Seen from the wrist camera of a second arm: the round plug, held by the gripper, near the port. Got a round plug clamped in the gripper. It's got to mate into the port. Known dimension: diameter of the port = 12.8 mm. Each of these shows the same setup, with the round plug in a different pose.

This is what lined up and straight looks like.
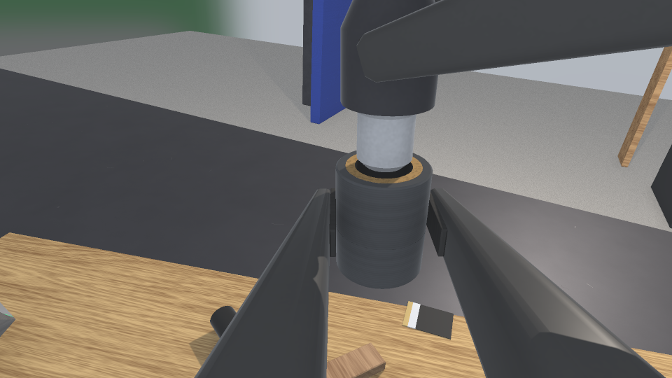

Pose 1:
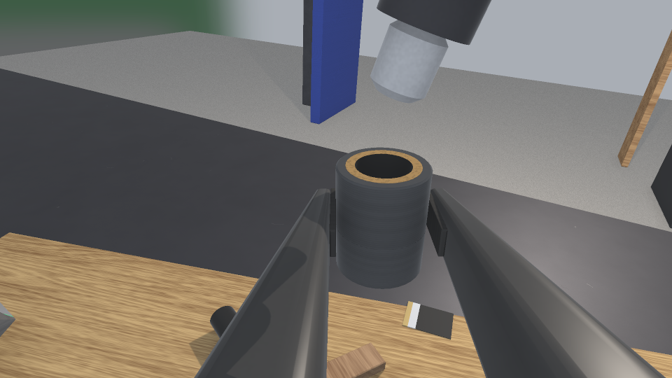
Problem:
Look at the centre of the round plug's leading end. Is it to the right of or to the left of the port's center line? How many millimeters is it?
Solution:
1.4 mm right

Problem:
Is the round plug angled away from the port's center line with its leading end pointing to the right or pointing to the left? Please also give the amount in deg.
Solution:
19° left

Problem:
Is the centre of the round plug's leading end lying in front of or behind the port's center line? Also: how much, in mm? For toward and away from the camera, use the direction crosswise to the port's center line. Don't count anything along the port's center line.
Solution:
2.3 mm behind

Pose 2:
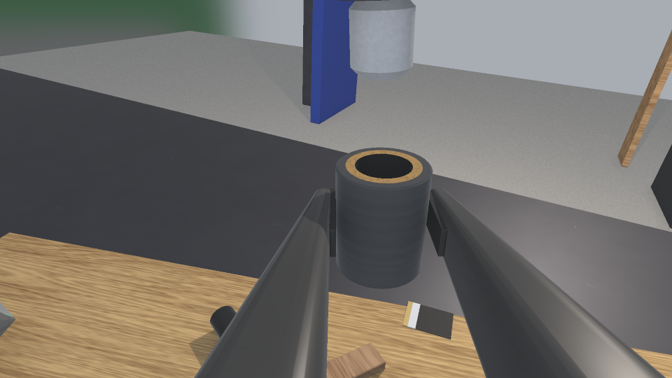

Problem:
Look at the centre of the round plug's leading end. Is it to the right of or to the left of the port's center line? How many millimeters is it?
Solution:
1.5 mm left

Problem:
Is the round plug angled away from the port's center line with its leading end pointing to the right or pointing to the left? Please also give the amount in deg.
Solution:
2° right

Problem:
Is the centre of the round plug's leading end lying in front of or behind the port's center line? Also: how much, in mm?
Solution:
0.5 mm in front

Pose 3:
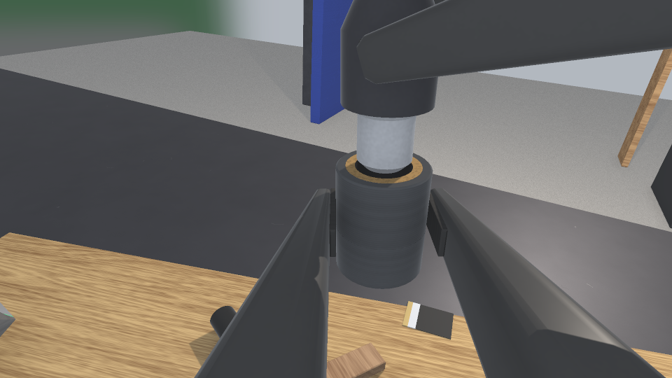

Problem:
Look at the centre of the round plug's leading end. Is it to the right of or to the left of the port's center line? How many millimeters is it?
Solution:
0.0 mm

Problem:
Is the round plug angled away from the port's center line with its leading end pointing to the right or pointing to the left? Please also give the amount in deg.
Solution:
0°

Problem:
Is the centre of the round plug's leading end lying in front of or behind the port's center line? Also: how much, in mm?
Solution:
0.1 mm in front

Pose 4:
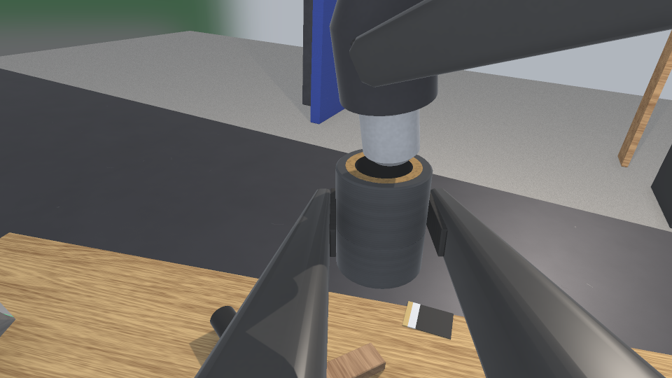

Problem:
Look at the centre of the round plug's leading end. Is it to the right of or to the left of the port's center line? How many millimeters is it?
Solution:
1.6 mm right

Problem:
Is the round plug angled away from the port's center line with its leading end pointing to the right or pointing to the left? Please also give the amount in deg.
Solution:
6° right

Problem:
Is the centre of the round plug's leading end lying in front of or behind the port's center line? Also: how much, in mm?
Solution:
0.6 mm in front

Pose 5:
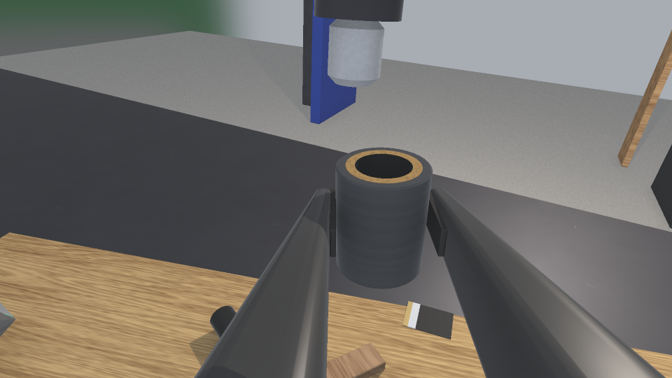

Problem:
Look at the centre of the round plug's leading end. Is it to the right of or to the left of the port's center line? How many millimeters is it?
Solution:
7.5 mm left

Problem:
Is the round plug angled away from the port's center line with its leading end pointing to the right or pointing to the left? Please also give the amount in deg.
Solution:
3° left

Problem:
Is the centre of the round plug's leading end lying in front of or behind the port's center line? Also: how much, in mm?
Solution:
12.8 mm behind
